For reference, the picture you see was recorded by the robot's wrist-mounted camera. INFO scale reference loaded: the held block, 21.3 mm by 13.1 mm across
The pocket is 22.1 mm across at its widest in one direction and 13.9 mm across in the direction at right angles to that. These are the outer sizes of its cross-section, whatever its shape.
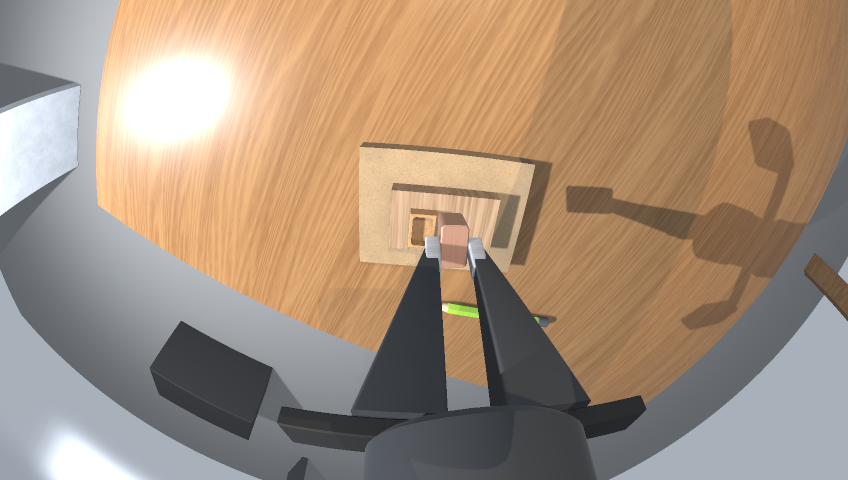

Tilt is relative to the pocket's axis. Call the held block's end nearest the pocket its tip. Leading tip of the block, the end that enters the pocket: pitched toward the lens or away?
Away

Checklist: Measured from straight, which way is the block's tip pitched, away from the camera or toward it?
The tip is pitched 10° away from the camera.

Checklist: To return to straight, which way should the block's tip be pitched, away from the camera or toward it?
The tip should be pitched 10° toward the camera.

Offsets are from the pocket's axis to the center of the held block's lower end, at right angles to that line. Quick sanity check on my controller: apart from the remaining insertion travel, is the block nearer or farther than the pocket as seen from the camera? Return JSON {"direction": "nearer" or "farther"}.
{"direction": "nearer"}

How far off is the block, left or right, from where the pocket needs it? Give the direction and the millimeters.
16.7 mm right

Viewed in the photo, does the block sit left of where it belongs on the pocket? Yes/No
No

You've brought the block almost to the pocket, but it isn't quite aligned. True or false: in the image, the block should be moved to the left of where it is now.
True

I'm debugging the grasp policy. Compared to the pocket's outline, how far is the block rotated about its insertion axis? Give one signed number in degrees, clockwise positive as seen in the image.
-4°
